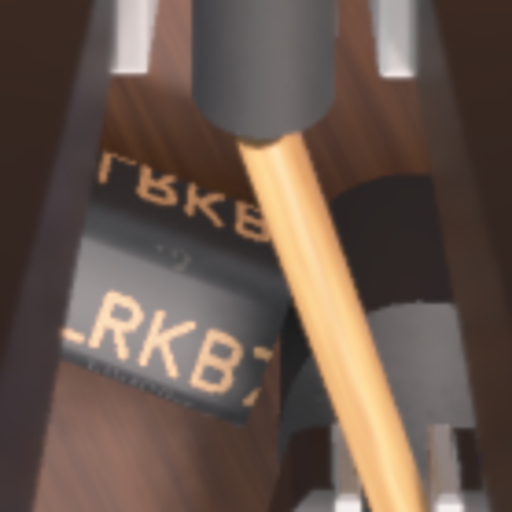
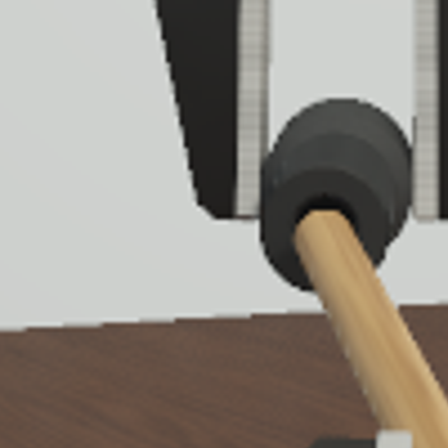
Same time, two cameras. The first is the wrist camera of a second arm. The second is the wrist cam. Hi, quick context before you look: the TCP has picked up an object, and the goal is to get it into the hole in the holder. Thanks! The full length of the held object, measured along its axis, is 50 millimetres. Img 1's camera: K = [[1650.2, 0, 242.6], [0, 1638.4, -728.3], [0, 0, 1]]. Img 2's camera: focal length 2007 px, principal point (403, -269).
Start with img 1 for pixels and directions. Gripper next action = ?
Tilt the object's back end 15 deg left and 9 deg toward the camera, pivoting on its tip. Then slide it straight in.
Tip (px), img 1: (263, 122)
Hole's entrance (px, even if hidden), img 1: (263, 91)
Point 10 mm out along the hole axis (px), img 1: (262, 200)
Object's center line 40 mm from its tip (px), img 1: (382, 454)
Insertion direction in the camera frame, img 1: [0.00, -0.98, -0.19]
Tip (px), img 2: (322, 237)
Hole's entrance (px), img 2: (324, 229)
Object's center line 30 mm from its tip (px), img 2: (407, 401)
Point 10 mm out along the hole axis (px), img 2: (316, 258)
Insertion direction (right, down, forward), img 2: [0.03, 0.02, 1.00]
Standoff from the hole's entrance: 3 mm
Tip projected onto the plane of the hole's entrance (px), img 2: (325, 229)
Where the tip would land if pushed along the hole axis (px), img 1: (263, 91)
